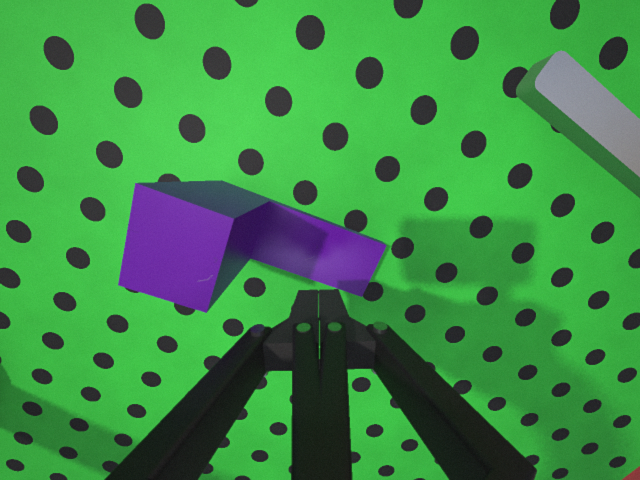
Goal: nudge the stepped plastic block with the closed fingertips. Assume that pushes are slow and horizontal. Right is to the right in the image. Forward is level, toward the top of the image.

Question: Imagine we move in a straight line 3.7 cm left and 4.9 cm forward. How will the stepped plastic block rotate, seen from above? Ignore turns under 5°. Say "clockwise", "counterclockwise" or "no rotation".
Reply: counterclockwise
